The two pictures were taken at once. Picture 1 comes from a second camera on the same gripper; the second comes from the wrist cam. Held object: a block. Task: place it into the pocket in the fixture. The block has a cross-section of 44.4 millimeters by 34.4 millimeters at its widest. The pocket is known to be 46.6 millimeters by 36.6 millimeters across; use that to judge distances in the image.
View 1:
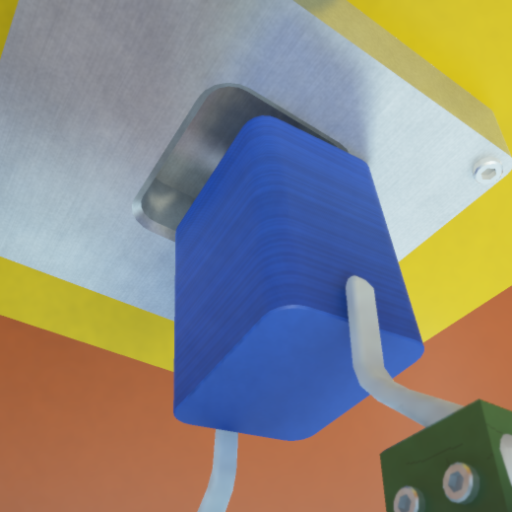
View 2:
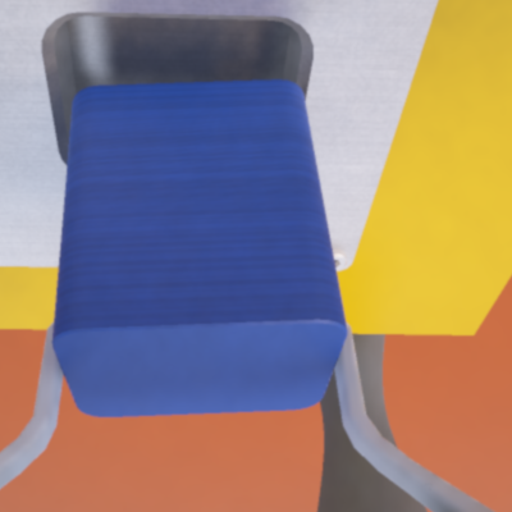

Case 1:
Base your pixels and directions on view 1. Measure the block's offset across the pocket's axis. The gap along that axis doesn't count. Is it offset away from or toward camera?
Away
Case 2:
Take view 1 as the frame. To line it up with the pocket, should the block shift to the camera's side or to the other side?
the camera's side
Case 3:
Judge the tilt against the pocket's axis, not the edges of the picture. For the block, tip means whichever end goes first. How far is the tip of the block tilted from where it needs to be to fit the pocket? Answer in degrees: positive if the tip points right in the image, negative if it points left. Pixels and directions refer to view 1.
-6.0°
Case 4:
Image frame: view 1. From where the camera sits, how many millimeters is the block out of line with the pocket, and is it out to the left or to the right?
8 mm, to the right
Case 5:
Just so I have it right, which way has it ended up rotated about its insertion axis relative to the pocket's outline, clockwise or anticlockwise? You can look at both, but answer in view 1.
Anticlockwise
